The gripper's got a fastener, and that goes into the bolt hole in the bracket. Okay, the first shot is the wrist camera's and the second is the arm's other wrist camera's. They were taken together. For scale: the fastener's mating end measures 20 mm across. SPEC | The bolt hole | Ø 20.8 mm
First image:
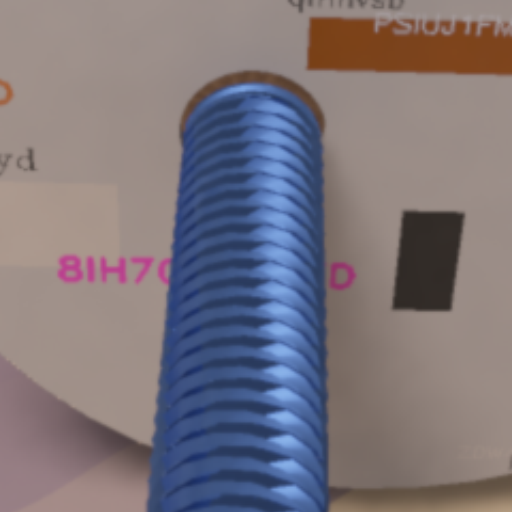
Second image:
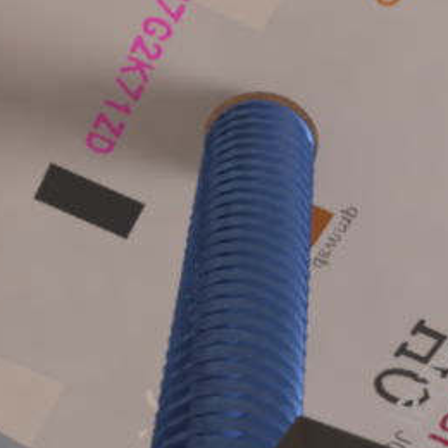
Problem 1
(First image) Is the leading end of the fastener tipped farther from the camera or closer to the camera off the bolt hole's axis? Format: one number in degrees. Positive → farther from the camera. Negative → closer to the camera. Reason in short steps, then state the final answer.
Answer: Leading end at [252, 138]
50 mm back along its center line: [243, 383]
If it were straight, that would be at [248, 383]
The difference has a component of 0.0 px farther from the camera
At about 6.23 px/mm, that's 0.0 / 6.23 = 0.0 mm
Its tail end leans asin(0.0 / 50) = 0° that way
So: 0

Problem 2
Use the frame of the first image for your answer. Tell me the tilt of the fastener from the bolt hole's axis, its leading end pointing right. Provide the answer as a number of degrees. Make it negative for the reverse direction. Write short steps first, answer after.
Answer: Leading end at [252, 138]
50 mm back along its center line: [243, 383]
If it were straight, that would be at [248, 383]
The difference has a component of 5.1 px left
At about 8.56 px/mm, that's 5.1 / 8.56 = 0.6 mm
Its tail end leans asin(0.6 / 50) = 1° that way, so its leading end points right
So: 1
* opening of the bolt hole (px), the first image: [252, 133]
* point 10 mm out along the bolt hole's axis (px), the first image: [252, 175]
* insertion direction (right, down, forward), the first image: [0.02, -0.65, 0.76]
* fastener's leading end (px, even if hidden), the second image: [259, 145]
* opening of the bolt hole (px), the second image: [260, 142]
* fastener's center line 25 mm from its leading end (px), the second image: [251, 223]
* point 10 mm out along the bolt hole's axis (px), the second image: [256, 172]
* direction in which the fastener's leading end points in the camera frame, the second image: [0.08, -0.56, 0.83]
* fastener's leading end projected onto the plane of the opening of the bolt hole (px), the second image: [260, 142]
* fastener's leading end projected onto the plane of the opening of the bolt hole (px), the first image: [252, 133]
